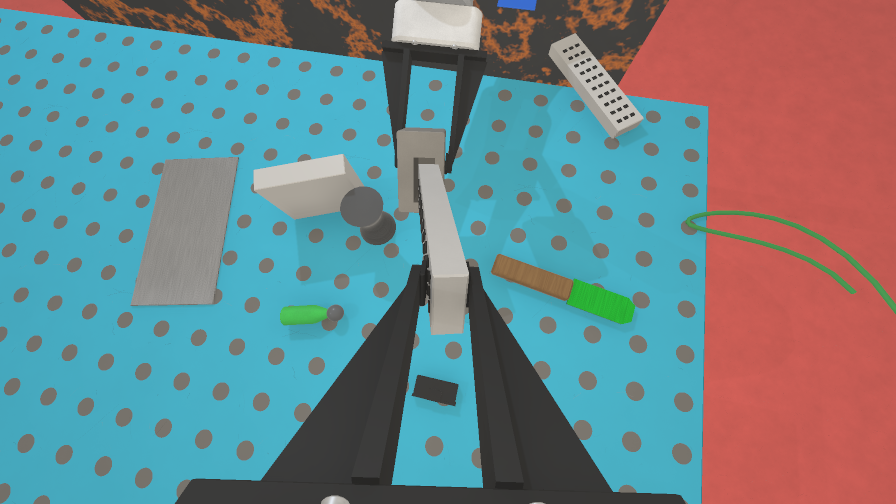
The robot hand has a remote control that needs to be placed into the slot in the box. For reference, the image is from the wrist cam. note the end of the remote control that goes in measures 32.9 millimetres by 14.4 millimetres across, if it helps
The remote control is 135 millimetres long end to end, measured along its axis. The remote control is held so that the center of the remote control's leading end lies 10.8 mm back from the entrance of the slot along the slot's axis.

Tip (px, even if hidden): (428, 185)
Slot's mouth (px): (424, 180)
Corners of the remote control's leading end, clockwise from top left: (419, 164), (437, 164), (436, 204), (419, 204)
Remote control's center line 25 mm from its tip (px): (430, 198)
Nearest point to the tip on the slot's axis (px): (423, 183)
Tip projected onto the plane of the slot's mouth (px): (429, 182)

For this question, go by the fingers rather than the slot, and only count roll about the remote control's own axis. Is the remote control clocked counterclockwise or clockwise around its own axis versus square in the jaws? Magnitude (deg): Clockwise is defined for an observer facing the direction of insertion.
1° clockwise

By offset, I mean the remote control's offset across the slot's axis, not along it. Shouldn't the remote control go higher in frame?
Yes

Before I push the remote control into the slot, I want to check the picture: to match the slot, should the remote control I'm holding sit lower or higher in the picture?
higher

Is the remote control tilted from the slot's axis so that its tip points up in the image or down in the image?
Up

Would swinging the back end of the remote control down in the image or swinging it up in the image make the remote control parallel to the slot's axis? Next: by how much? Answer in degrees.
10° up

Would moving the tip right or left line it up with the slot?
Left

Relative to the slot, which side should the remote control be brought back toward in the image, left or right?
Left
